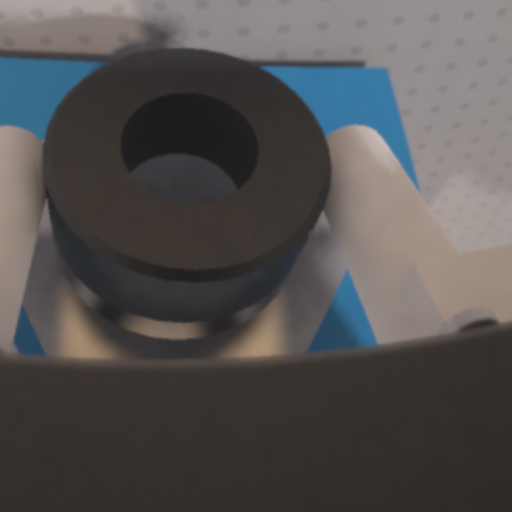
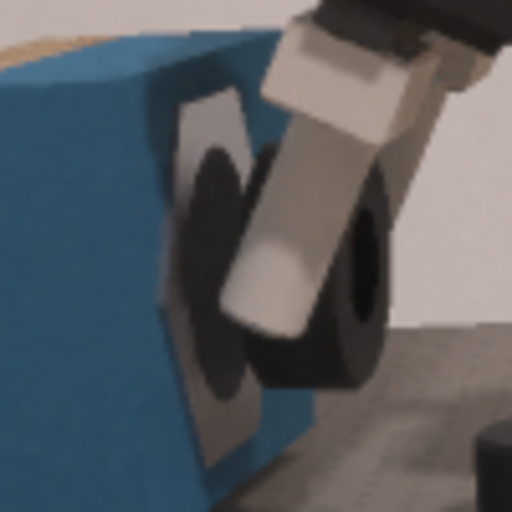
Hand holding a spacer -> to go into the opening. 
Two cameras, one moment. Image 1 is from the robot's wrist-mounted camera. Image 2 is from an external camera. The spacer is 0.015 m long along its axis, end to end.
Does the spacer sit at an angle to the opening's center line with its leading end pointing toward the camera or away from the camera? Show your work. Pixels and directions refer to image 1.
If it were straight, the spacer would be seen about 29° from end-on
It's seen about 32° from end-on
Its rear end leans 32 - 29 = 3° away from the camera, so its leading end points toward the camera
Answer: toward

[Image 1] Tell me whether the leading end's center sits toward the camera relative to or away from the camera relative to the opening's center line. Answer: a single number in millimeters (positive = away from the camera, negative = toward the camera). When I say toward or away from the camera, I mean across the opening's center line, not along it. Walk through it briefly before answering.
Image 1: leading end at (180, 202), opening at (177, 221)
Image 2: leading end at (272, 264), opening at (221, 273)
Let g be the gap along the axis, d the offset away from image 1's camera, and s the offset to the right in image 1
s ≈ 0.0 mm
In image 1 it looks 2.9 mm out along the axis: 0.46 g + 0.89 d = 2.9
In image 2 it looks 8.2 mm out along the axis: 0.96 g + 0.01 d - 0.27 s = 8.2
Solving: g = 8.6 mm, d = -1.2 mm
Answer: -1.2
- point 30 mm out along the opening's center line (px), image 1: (190, 114)
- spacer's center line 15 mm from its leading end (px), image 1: (189, 146)
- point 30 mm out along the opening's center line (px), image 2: (403, 267)
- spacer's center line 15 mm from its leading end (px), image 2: (362, 266)
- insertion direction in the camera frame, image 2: [-0.97, 0.04, 0.24]
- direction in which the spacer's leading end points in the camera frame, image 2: [-0.96, 0.00, 0.26]
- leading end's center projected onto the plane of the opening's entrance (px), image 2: (221, 266)
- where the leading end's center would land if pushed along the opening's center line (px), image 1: (177, 227)

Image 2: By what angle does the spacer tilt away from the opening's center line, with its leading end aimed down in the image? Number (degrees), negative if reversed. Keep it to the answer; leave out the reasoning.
-3

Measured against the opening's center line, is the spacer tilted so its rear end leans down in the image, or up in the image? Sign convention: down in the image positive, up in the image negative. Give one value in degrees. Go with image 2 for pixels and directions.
+3
